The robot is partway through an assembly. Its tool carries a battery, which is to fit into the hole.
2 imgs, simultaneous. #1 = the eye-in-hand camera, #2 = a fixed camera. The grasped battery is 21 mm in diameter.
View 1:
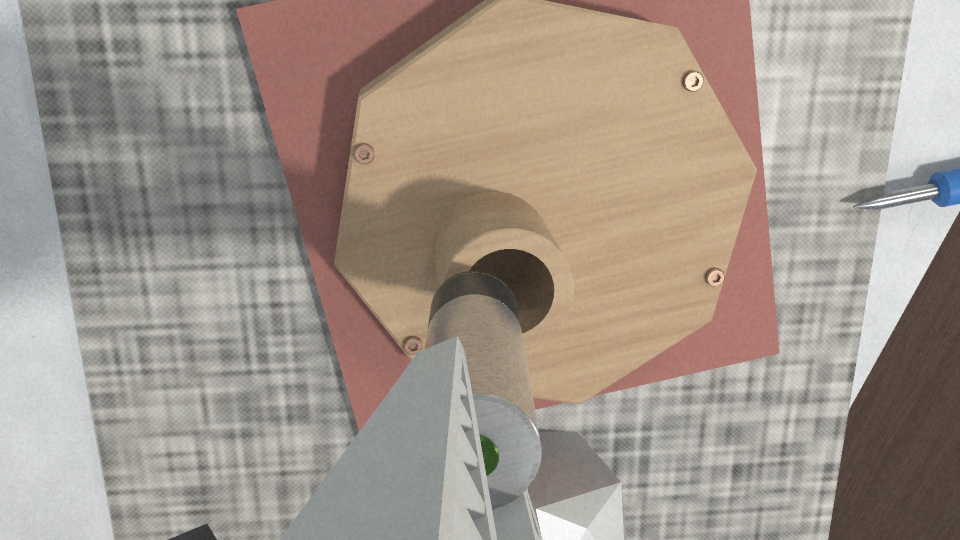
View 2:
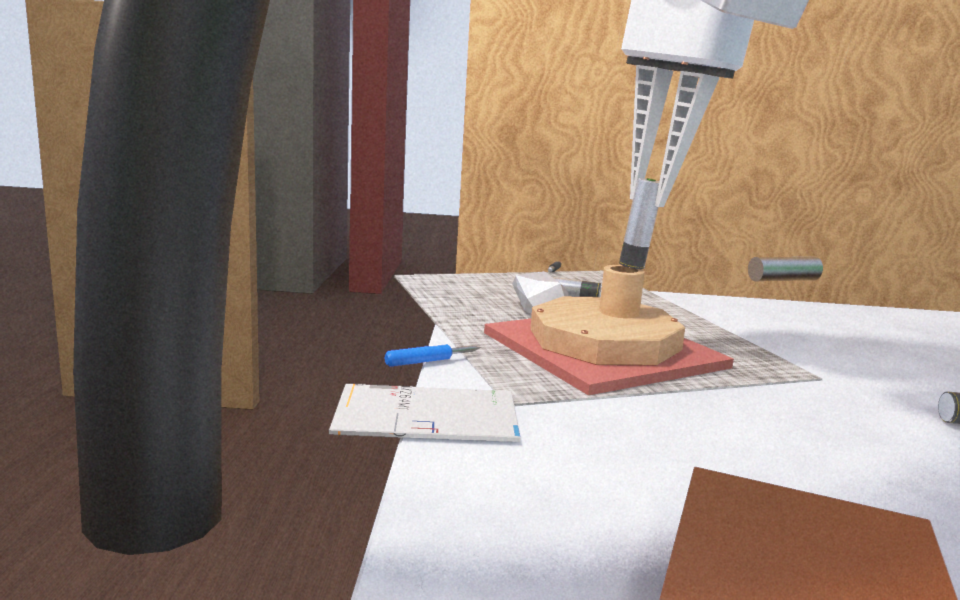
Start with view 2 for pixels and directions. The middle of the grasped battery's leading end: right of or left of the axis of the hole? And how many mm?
5 mm right
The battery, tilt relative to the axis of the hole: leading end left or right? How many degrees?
5.9° left
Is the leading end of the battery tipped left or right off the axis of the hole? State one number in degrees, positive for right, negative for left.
-5.9
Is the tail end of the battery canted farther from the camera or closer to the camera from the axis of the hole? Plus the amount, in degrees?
0.4° closer
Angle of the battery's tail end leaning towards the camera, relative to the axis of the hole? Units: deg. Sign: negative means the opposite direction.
0.4
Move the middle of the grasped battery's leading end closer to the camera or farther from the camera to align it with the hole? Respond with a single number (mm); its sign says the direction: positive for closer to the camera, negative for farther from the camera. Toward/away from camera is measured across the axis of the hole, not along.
8
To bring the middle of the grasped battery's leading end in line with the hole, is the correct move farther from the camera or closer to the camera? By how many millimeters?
8 mm closer
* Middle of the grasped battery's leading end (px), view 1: [474, 312]
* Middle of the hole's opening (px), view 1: [508, 293]
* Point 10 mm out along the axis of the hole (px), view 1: [513, 308]
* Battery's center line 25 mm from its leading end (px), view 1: [474, 350]
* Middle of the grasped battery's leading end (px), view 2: [631, 265]
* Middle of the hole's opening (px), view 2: [624, 269]
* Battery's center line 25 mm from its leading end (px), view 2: [638, 235]
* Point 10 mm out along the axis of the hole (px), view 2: [625, 257]
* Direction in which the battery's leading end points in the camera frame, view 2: [-0.16, 0.94, 0.29]
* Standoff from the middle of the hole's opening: 2 mm
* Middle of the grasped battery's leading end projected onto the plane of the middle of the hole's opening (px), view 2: [631, 268]
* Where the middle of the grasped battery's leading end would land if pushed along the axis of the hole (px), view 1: [473, 309]
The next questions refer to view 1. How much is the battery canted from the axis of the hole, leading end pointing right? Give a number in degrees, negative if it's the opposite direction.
3.8
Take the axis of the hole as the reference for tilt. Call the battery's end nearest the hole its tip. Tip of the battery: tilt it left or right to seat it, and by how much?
Left by 3.8°
